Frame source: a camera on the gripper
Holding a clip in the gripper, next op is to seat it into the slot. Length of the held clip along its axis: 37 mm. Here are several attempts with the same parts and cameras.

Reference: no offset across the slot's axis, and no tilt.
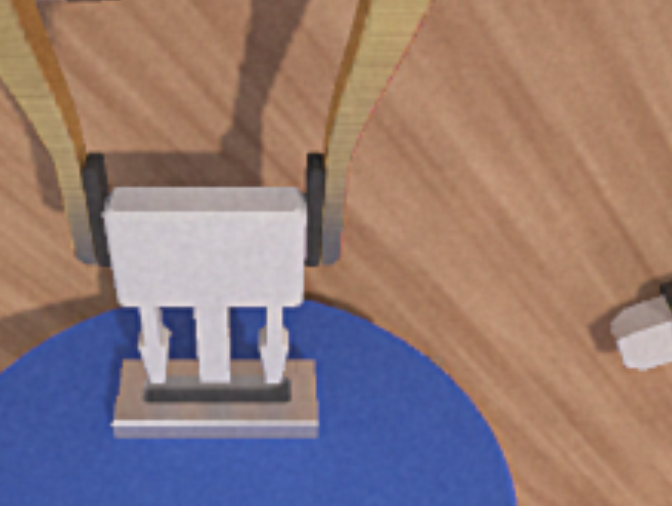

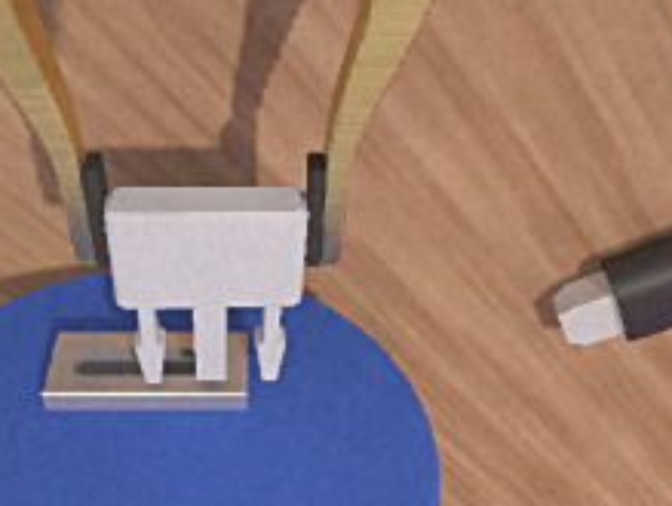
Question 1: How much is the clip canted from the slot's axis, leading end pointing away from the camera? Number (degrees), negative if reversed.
0
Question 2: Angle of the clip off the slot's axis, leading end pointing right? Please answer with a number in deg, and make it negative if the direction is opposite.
-2

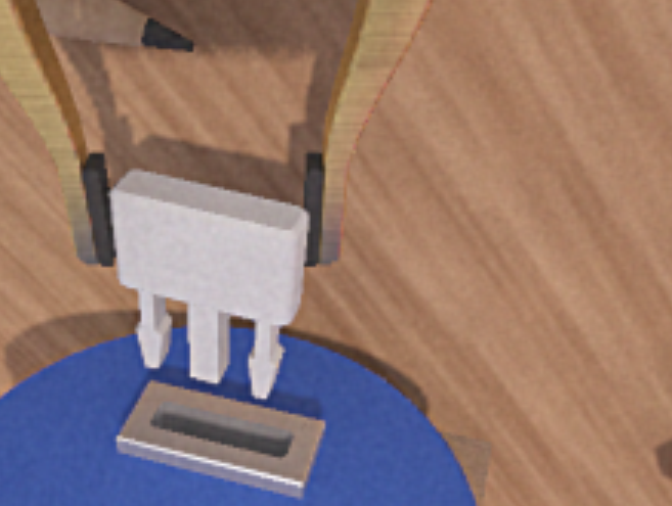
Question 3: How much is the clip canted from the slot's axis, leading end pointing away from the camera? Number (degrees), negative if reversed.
1
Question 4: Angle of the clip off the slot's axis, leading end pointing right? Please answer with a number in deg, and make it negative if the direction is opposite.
-2

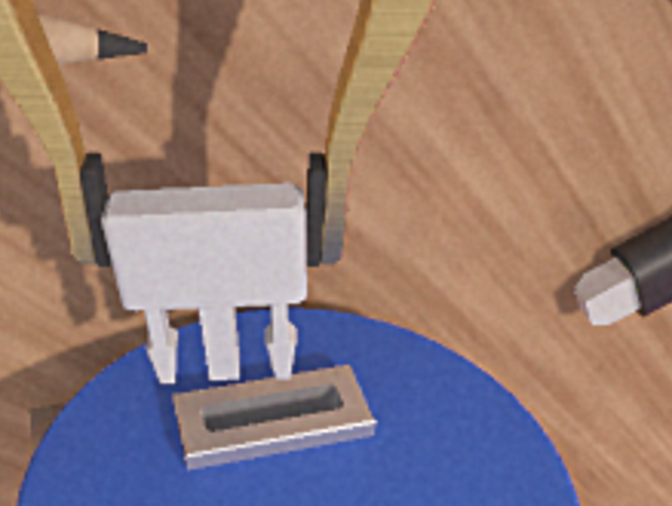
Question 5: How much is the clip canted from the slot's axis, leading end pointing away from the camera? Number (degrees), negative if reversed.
1
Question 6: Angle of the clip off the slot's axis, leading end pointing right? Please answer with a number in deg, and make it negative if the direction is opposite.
3

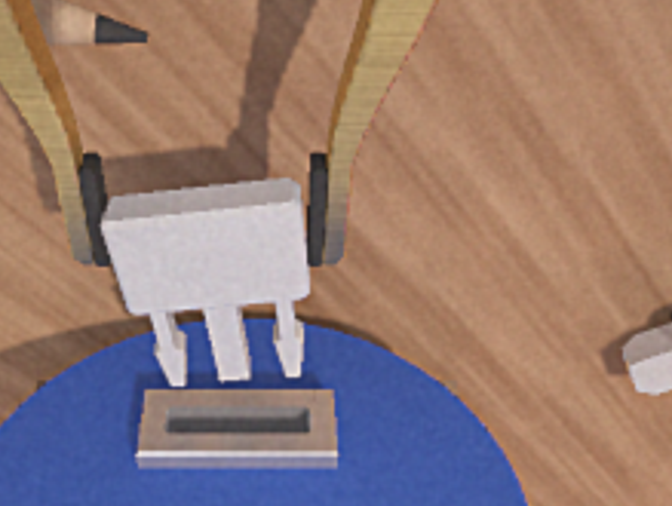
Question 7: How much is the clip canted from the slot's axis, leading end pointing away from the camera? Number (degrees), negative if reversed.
0
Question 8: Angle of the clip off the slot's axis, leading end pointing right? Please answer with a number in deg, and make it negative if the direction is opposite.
7

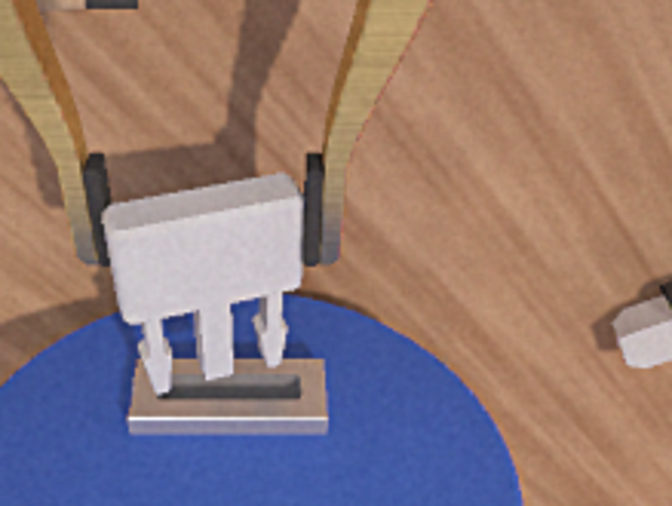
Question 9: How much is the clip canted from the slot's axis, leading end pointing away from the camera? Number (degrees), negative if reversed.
2
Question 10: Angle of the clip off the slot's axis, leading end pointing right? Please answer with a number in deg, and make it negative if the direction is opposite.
0

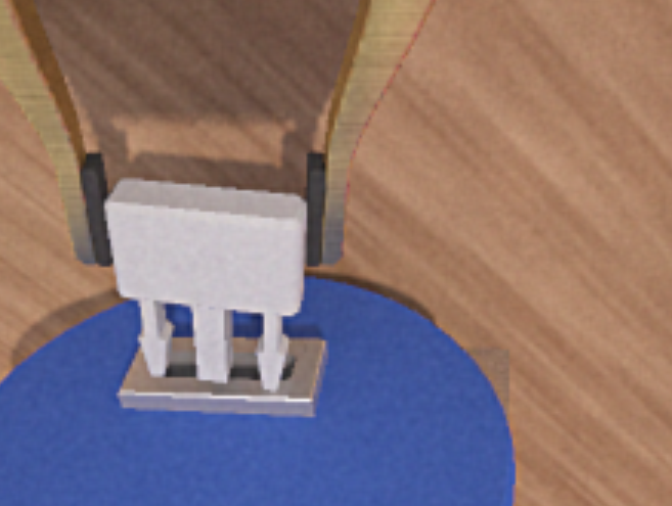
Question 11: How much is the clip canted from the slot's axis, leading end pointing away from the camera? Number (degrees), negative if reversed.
4
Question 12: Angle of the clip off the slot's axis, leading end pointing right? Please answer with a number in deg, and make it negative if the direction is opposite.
-8

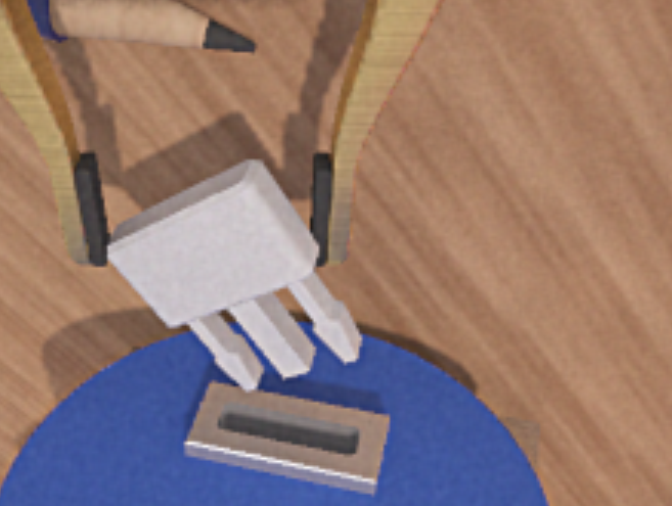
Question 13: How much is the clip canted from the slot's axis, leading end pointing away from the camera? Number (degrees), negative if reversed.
-8
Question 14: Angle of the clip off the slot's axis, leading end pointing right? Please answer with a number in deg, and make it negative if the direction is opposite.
33
